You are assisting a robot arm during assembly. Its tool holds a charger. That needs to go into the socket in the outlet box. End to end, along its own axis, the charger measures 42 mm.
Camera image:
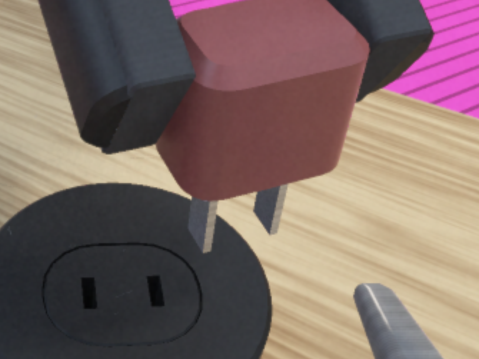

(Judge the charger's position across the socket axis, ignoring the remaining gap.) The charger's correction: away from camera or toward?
Toward the camera.

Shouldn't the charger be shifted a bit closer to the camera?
Yes

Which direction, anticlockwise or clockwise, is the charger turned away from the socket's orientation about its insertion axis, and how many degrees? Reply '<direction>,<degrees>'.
anticlockwise,15

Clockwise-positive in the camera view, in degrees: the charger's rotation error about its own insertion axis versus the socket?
-15°

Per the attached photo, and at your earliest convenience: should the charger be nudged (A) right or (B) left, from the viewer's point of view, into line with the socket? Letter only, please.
B

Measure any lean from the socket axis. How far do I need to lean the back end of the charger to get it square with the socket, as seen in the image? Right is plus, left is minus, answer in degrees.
4°

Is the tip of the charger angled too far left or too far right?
Too far right
